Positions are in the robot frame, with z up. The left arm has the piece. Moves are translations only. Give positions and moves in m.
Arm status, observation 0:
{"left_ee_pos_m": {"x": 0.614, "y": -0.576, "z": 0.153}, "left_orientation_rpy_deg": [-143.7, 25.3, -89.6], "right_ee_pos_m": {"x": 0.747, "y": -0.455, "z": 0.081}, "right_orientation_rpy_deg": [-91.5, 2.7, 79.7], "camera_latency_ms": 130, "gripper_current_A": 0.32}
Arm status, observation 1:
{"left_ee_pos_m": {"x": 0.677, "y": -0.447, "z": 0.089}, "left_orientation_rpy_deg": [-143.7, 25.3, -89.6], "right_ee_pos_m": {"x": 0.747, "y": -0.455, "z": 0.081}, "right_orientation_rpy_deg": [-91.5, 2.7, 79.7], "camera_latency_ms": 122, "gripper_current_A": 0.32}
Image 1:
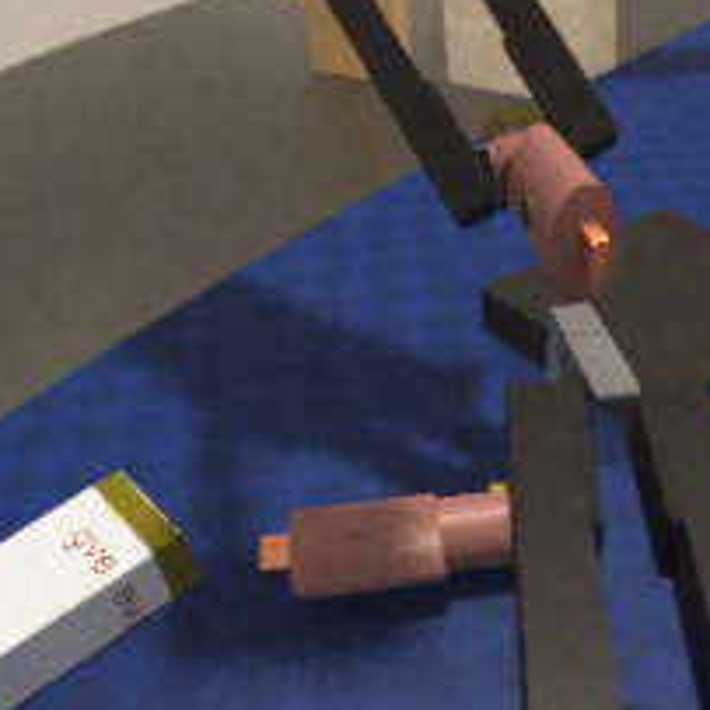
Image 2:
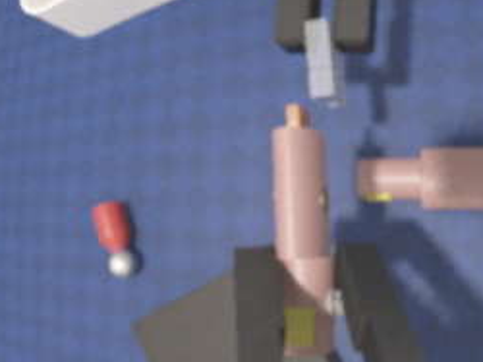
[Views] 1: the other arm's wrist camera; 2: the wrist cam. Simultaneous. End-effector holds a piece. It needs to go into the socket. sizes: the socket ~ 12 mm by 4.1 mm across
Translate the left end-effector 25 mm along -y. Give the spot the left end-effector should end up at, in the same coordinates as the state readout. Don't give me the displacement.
{"x": 0.677, "y": -0.472, "z": 0.089}
